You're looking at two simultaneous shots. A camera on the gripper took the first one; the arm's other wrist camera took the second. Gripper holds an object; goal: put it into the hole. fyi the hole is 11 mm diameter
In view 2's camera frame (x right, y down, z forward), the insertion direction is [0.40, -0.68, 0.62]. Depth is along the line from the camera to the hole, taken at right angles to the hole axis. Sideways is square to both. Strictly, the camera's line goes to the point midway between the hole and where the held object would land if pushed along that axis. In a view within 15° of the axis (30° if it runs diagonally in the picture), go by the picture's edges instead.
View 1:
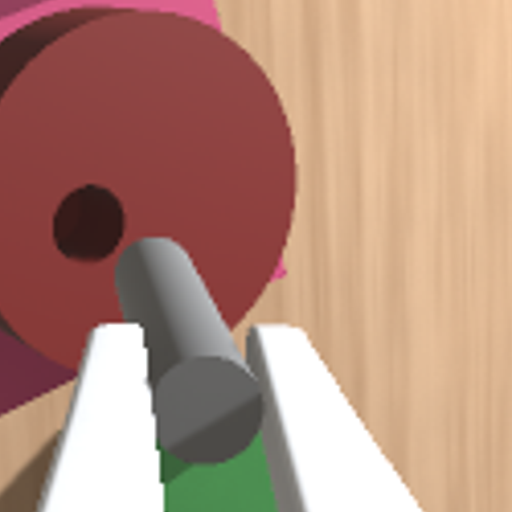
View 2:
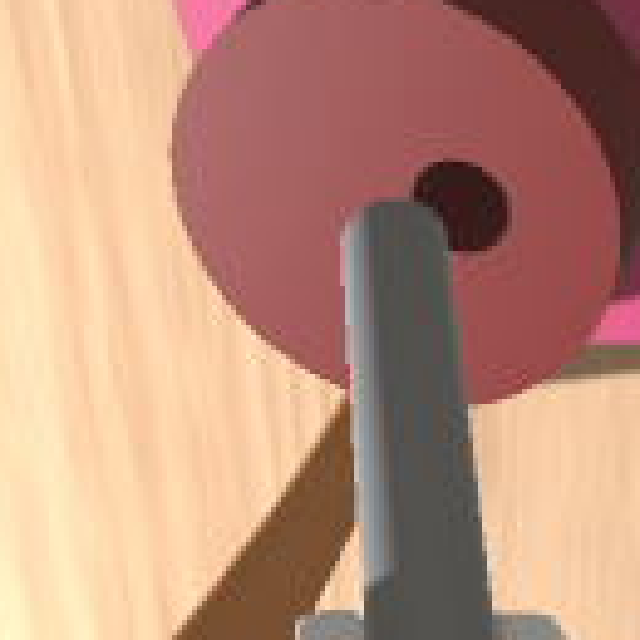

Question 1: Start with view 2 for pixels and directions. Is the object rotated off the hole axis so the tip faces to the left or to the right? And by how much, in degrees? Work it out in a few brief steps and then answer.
Tip at [393, 242]
50 mm back along its center line: [429, 621]
If it were straight, that would be at [174, 576]
The difference has a component of 236.4 px to the right
At about 12.51 px/mm, that's 236.4 / 12.51 = 18.9 mm
Its back end leans asin(18.9 / 50) = 22° that way, so its tip points to the left
Answer: left, 22°
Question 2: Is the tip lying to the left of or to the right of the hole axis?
left
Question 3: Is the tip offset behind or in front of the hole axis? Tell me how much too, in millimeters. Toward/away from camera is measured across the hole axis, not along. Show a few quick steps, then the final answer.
View 2: tip at [393, 242], hole at [459, 207]
View 1: tip at [153, 276], hole at [89, 224]
Let g be the gap along the axis, d the offset away from view 2's camera, and s the offset to the right in view 2
s ≈ -3.8 mm
In view 2 it looks 6.2 mm out along the axis: 0.6 g + 0.8 d + 0.01 s = 6.2
In view 1 it looks 3.2 mm across the axis (down is positive): -1.0 d - 0.01 s = 3.2
Solving: g = 14.6 mm, d = -3.2 mm
Answer: in front, 3.2 mm
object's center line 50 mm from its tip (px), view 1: [194, 378]
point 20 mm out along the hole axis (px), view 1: [159, 251]
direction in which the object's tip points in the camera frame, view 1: [-0.01, -0.25, 0.97]
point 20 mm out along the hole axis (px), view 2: [392, 315]
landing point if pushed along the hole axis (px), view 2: [443, 166]
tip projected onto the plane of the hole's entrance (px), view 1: [103, 255]
